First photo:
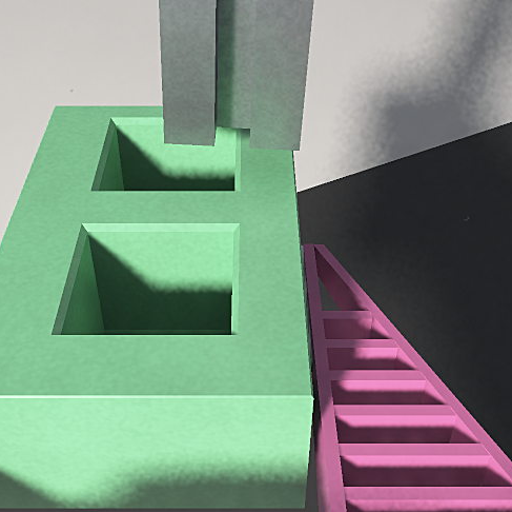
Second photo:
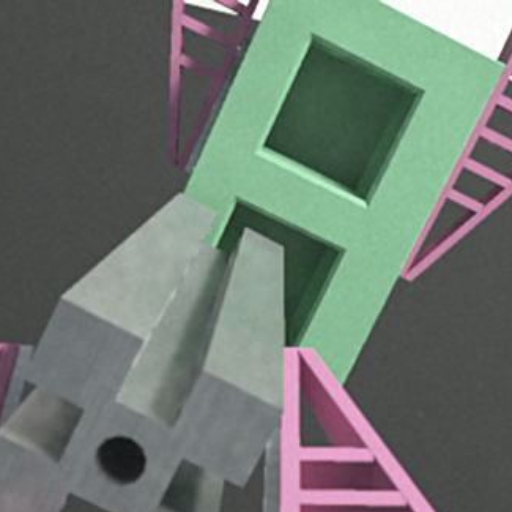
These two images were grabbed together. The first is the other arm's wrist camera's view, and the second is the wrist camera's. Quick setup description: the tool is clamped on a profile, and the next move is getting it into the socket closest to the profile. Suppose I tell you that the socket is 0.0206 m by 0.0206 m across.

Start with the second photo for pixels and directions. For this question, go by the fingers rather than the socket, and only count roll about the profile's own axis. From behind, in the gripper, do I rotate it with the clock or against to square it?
against
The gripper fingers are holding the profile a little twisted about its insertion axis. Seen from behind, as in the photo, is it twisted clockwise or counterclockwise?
Clockwise
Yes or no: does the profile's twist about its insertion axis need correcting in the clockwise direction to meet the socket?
No
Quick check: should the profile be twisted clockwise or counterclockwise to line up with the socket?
counterclockwise
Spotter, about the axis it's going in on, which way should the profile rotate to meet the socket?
Counterclockwise
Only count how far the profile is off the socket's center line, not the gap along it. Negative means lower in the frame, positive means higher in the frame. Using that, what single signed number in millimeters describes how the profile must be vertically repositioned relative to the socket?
-2.3 mm
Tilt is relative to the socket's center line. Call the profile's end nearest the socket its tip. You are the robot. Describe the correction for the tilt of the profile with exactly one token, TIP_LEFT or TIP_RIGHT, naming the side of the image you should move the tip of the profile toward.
TIP_LEFT
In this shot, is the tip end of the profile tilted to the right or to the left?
It's tilted to the right.
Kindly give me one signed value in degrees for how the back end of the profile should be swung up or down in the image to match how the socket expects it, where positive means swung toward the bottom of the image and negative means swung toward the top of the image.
+2°
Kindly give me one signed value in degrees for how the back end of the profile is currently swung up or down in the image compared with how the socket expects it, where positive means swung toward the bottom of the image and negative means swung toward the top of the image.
-2°
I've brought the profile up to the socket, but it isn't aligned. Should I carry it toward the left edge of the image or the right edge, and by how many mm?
The right edge, 10.3 mm
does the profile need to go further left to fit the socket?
no
